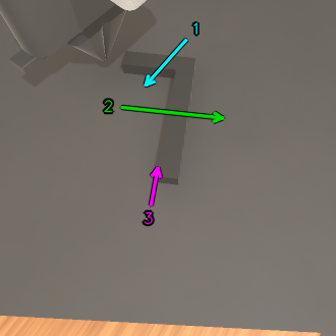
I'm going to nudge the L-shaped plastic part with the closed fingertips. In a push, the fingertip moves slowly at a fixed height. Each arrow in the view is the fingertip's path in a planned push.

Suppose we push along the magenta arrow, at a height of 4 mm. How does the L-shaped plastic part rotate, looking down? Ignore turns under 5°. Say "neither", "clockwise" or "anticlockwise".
neither
